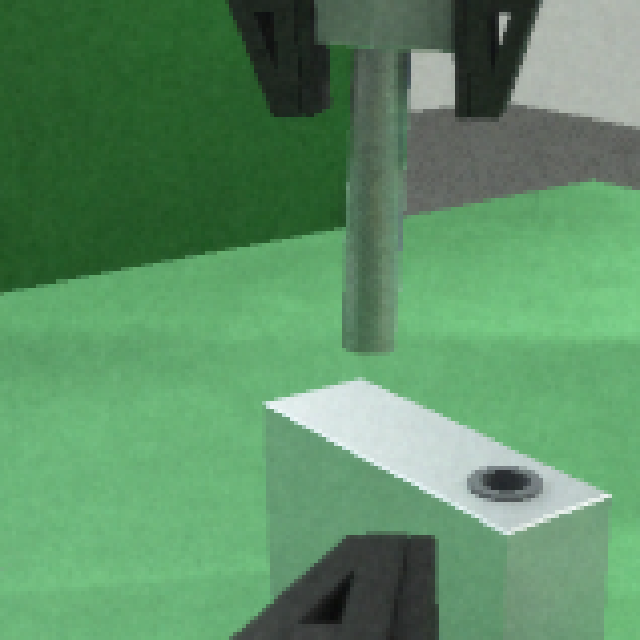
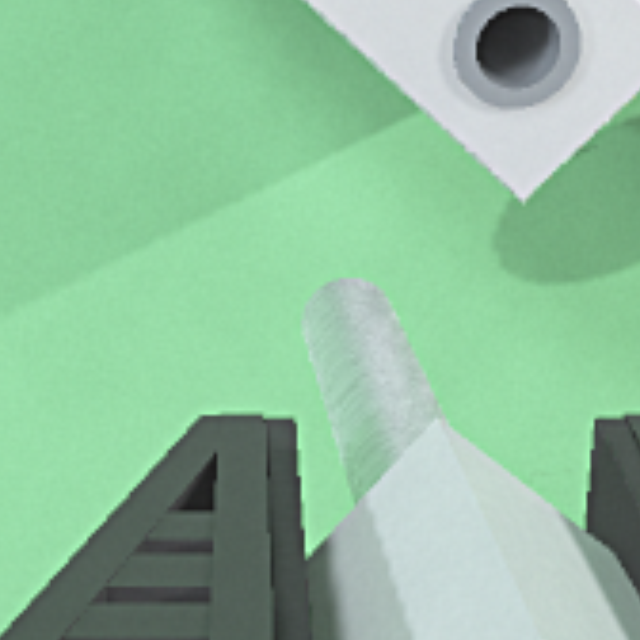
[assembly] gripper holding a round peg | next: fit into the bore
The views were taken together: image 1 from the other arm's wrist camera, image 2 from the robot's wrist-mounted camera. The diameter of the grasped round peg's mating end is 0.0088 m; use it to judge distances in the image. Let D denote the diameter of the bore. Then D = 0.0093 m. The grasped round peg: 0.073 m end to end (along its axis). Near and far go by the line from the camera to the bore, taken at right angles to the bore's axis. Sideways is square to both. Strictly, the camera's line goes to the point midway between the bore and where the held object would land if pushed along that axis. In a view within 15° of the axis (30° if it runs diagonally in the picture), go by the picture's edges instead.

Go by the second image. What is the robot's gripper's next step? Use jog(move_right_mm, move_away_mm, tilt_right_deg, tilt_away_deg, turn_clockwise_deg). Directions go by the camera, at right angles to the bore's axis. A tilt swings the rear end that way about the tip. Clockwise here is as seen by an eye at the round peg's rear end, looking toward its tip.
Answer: jog(27.0, -7.4, -4, 3, 0)
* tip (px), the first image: (368, 347)
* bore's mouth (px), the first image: (505, 480)
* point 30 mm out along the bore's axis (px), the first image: (511, 319)
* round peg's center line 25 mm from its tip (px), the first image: (375, 190)
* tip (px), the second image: (347, 321)
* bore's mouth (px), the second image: (518, 47)
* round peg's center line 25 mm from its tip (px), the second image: (390, 432)
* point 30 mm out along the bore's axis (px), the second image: (585, 133)
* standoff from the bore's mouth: 29.8 mm
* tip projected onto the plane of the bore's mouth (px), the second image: (321, 209)
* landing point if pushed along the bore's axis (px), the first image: (370, 516)
